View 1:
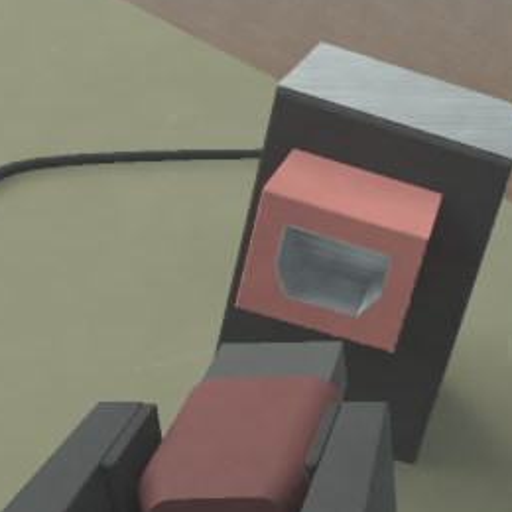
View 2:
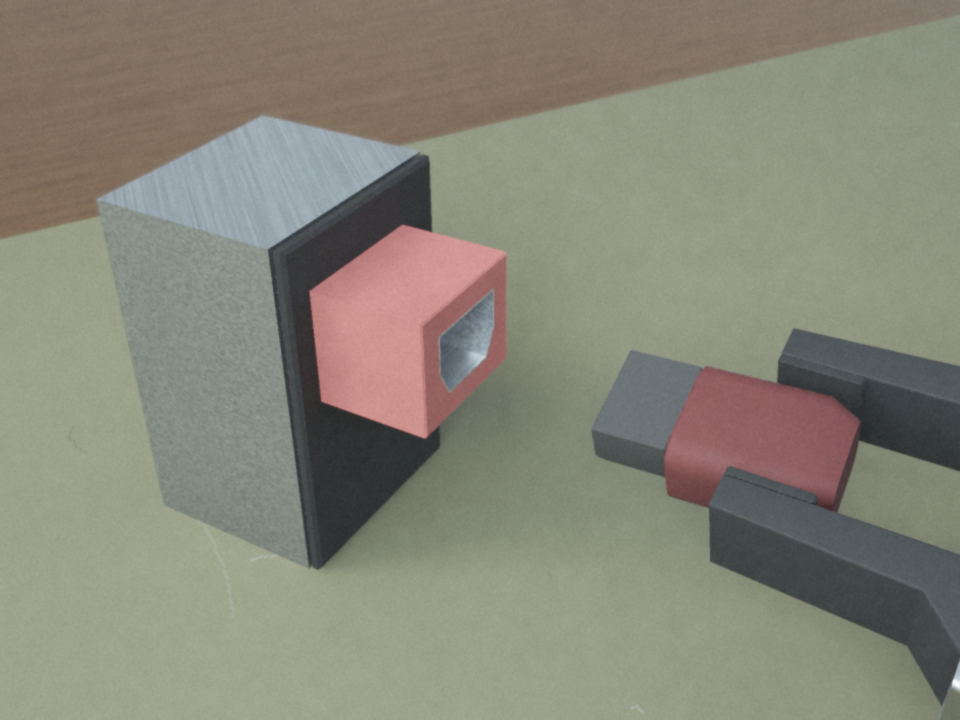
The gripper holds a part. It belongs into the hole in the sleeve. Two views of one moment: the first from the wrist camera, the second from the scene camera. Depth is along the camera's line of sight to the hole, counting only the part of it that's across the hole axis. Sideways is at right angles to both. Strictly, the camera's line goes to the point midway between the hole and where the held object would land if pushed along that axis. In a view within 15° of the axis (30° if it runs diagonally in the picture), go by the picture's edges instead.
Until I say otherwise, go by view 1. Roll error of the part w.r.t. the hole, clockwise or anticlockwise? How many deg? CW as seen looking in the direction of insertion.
18.5° anticlockwise
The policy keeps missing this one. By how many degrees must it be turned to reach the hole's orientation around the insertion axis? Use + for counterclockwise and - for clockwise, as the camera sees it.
-18.5°
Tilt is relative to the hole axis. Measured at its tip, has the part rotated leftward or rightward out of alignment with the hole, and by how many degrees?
Leftward, 1.6°
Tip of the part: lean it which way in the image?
Right
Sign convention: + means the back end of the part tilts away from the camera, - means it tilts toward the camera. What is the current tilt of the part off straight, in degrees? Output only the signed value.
-1.7
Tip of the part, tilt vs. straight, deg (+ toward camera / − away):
-1.7°
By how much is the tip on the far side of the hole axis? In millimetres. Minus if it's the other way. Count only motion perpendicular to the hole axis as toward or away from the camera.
5.4
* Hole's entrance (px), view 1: (330, 273)
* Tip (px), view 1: (286, 378)
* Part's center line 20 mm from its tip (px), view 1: (262, 437)
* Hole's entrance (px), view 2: (467, 343)
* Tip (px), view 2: (614, 410)
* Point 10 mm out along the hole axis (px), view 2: (508, 356)
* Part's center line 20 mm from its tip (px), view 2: (709, 436)
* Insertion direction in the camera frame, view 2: [-0.87, -0.27, 0.42]
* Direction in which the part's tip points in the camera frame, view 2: [-0.88, -0.23, 0.41]
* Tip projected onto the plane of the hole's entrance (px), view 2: (469, 364)
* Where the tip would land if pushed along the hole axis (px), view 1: (325, 297)
